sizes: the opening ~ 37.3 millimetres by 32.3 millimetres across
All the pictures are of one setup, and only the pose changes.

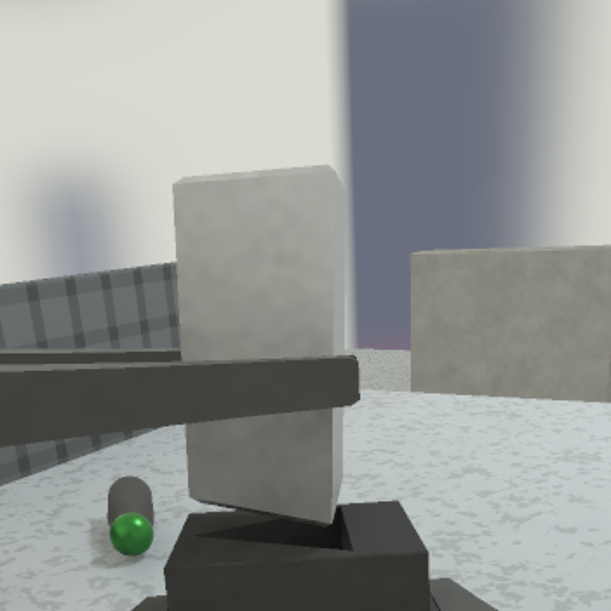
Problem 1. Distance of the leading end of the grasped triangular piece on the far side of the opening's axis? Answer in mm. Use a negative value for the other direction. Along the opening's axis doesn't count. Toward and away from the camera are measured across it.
4.2

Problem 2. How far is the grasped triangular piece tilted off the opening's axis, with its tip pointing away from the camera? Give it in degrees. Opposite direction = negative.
1.7

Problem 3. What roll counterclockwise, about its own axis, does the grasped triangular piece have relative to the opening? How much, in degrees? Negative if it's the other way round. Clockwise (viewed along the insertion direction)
-6.9

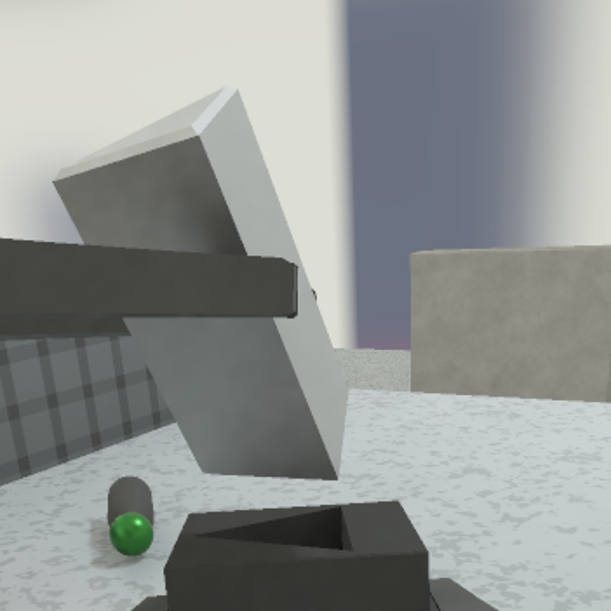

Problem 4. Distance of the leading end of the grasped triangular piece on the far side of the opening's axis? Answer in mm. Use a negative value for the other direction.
2.2

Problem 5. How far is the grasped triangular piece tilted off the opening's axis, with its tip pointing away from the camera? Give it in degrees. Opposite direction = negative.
17.9

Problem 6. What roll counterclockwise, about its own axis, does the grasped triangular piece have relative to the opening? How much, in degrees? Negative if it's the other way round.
-10.9
